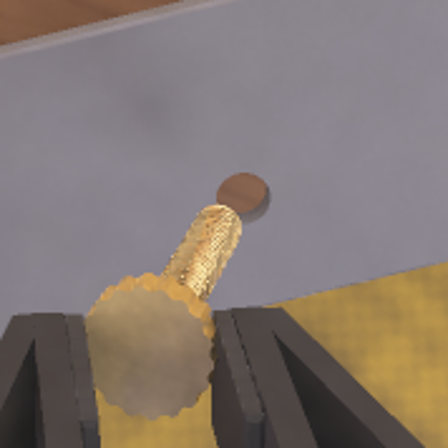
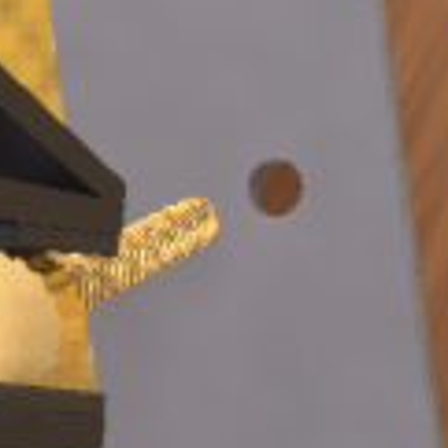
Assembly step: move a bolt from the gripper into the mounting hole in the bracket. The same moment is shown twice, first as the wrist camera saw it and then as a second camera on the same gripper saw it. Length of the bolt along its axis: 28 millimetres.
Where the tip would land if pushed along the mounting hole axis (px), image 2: (246, 229)
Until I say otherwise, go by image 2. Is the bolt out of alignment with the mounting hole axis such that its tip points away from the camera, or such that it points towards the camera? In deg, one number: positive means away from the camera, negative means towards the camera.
-3
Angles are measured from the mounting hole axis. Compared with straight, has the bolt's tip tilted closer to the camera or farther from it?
Closer to the camera.
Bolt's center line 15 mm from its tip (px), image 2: (100, 270)
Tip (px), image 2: (198, 220)
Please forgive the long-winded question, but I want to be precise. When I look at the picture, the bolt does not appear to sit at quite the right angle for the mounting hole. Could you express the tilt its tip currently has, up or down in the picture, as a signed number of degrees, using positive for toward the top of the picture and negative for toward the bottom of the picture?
+19°
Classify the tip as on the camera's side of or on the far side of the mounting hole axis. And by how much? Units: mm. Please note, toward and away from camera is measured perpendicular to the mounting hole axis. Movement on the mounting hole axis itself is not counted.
1.6 mm to the far side
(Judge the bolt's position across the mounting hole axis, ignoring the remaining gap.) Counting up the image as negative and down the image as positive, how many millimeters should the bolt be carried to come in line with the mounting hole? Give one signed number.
-3.9 mm
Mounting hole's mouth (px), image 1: (243, 198)
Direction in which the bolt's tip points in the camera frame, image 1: [0.29, -0.10, 0.95]
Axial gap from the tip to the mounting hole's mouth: 10.6 mm
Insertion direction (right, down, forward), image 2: [0.32, 0.03, 0.95]
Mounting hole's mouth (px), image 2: (275, 187)
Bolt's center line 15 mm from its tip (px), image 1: (182, 289)
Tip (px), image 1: (219, 226)
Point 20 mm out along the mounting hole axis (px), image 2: (181, 163)
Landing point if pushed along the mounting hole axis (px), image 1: (202, 176)
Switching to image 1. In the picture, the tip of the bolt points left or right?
right
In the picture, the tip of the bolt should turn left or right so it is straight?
left
